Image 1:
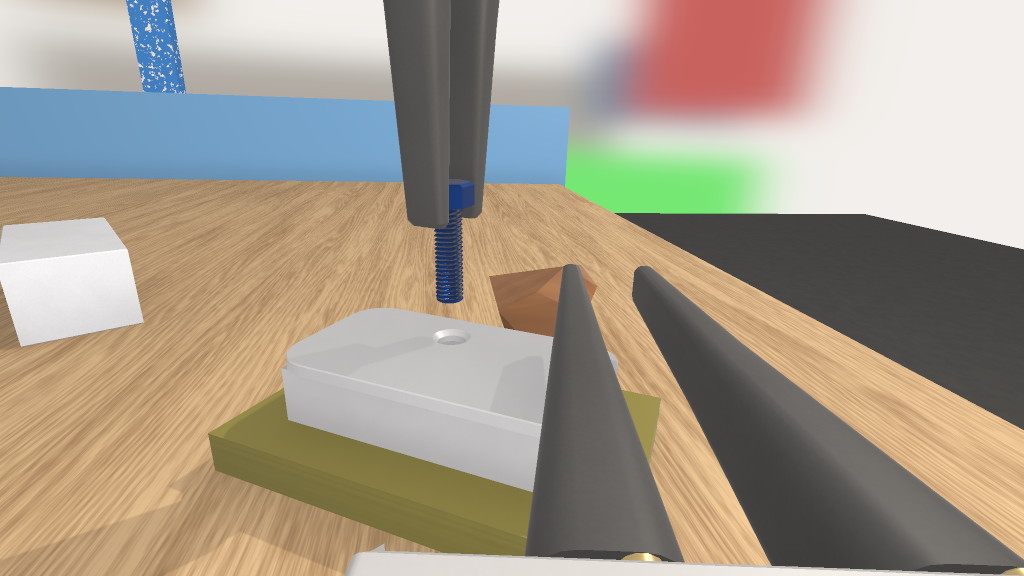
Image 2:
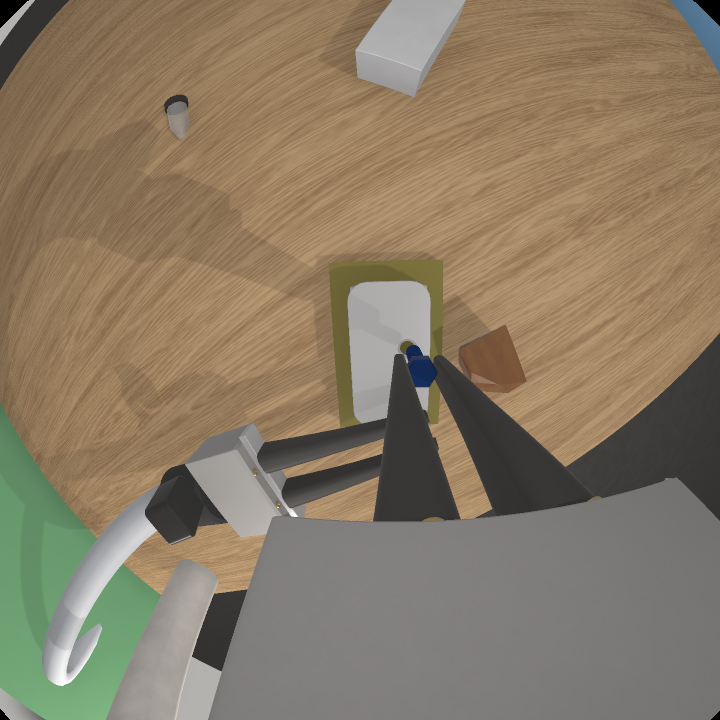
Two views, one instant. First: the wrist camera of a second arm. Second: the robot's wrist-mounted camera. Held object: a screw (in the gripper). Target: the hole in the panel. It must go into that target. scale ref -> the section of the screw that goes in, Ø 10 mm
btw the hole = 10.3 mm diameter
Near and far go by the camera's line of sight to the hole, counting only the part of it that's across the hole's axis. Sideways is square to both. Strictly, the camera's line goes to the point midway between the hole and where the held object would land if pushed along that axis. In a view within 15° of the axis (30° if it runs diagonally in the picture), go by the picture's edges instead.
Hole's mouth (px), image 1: (451, 336)
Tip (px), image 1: (449, 299)
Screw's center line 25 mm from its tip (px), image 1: (448, 231)
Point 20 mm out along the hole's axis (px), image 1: (451, 285)
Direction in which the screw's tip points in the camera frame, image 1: [-0.02, 0.94, 0.34]
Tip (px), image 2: (413, 351)
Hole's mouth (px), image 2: (407, 348)
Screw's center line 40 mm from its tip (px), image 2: (421, 373)
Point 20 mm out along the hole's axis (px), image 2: (411, 357)
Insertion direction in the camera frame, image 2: [0.03, -0.33, 0.94]
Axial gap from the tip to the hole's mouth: 13.8 mm
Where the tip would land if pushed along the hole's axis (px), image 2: (410, 346)
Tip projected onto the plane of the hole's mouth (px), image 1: (450, 333)

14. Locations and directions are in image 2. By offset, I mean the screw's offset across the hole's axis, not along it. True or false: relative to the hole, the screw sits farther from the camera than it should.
False

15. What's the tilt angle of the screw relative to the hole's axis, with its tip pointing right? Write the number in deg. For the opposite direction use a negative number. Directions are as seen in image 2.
+1
